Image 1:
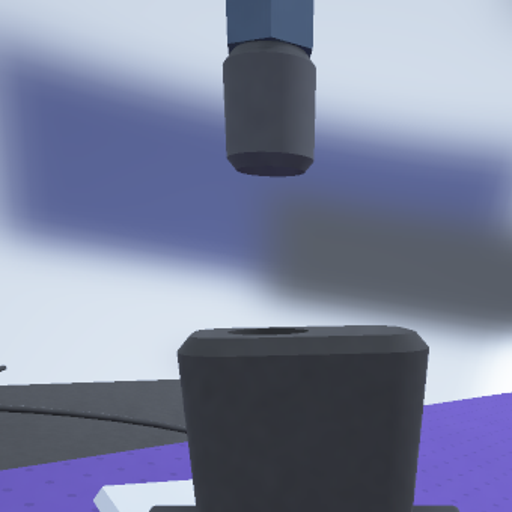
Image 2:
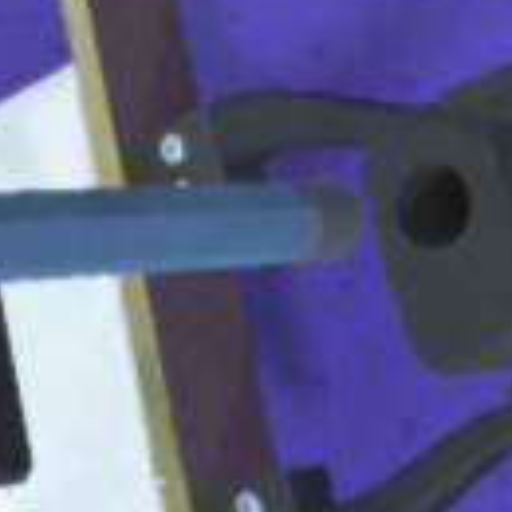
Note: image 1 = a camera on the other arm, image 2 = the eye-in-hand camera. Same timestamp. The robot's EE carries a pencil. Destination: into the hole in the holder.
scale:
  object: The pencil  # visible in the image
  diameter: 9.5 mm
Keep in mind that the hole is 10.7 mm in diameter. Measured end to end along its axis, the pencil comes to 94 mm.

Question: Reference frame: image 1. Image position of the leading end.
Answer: (270, 171)
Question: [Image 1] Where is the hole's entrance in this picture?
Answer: (268, 331)
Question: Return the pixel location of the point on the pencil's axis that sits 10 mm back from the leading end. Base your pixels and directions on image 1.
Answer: (269, 46)
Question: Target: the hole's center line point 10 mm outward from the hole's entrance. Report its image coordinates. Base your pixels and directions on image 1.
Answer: (264, 240)
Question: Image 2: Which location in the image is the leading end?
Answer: (335, 220)
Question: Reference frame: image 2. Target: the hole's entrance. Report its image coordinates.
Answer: (432, 206)
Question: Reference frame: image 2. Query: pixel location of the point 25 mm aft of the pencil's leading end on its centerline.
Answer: (191, 227)
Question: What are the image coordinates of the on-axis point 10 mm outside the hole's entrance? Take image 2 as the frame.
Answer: (383, 204)
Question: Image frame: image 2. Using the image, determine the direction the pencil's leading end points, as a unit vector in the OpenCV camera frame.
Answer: [0.77, -0.04, 0.64]
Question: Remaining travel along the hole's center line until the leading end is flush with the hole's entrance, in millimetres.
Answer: 16.3 mm
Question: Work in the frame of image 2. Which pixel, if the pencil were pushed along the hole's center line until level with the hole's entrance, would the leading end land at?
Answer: (416, 221)
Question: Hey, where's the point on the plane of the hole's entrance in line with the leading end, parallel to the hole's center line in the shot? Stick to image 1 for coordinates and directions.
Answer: (276, 333)
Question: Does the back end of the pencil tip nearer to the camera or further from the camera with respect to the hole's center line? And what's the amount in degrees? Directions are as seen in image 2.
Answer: further, 1.3°
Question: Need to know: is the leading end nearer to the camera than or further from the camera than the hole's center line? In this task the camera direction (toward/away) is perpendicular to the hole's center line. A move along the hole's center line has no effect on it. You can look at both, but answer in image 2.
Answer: further
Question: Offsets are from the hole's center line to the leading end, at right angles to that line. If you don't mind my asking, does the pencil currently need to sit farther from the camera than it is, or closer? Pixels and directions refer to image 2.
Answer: closer
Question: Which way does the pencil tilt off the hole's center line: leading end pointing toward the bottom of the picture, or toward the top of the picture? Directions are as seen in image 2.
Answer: up
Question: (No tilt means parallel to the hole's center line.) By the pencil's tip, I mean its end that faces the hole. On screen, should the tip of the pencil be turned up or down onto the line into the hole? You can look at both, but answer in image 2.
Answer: down
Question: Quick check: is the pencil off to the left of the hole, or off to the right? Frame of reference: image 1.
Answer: It's off to the right.
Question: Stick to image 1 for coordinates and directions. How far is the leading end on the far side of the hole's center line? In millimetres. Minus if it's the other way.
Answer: -2.8
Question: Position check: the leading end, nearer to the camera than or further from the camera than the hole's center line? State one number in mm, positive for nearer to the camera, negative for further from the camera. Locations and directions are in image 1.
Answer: 2.8
